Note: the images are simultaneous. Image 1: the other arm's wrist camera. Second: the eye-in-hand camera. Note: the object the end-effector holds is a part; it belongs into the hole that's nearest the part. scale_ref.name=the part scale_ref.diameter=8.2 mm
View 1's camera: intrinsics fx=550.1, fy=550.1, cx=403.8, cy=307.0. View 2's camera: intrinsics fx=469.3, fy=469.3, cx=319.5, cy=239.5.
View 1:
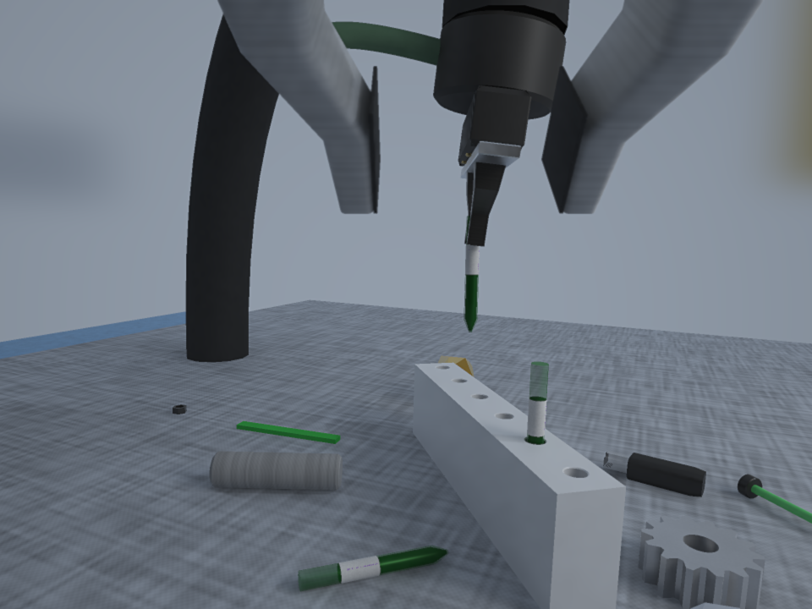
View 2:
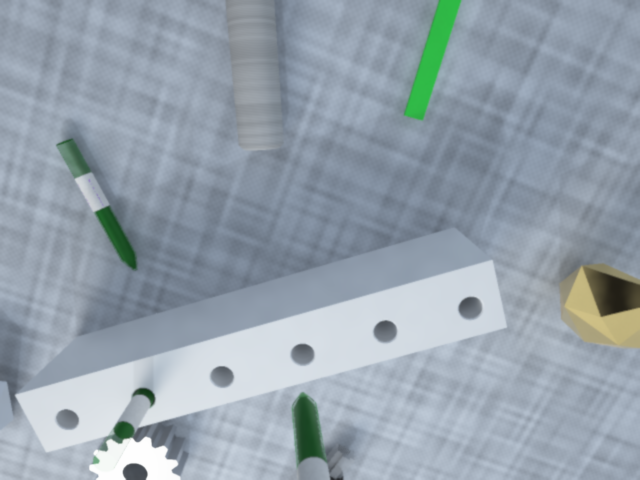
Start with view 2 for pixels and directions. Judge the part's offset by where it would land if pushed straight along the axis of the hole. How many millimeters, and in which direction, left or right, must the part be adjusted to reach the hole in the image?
0.9 mm, left

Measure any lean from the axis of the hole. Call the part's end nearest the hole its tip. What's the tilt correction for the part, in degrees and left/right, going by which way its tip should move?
6° right

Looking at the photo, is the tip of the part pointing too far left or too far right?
It's pointing too far left.

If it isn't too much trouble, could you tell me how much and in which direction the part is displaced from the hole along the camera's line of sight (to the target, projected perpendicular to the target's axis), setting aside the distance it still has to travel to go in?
7.1 mm toward the camera

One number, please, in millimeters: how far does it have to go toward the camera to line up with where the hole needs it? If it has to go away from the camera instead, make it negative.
-7.1 mm
